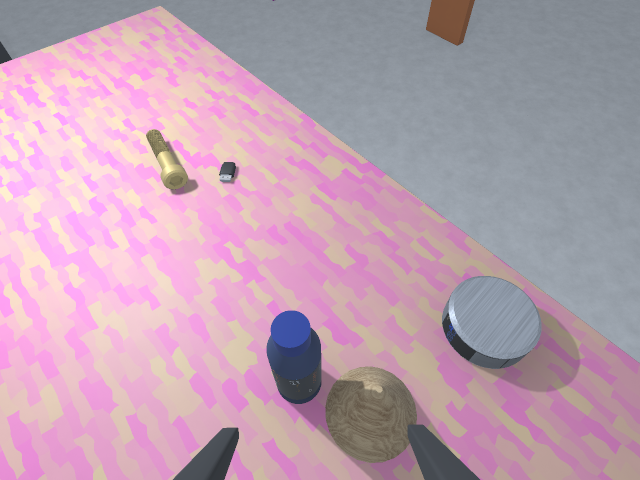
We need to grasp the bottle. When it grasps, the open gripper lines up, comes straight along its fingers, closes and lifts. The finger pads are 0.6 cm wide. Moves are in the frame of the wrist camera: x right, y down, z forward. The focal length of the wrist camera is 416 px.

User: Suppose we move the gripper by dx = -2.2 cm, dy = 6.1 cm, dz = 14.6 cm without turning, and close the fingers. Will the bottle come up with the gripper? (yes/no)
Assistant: no

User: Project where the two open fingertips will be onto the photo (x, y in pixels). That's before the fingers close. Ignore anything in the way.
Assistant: (247, 424) and (335, 423)

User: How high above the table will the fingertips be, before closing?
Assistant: 6.5 cm

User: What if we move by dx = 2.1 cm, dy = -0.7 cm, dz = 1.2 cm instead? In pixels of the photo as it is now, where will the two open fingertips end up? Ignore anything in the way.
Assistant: (294, 403) and (451, 400)

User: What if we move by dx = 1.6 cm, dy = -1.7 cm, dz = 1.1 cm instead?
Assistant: (281, 380) and (440, 377)

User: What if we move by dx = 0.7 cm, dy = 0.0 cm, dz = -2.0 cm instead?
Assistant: (246, 461) and (439, 458)

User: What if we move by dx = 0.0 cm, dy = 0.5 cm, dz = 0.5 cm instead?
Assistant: (241, 441) and (404, 438)

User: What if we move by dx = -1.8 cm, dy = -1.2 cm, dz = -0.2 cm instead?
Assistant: (189, 404) and (360, 401)

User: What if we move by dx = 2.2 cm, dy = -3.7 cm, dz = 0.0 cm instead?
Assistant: (296, 338) and (465, 335)
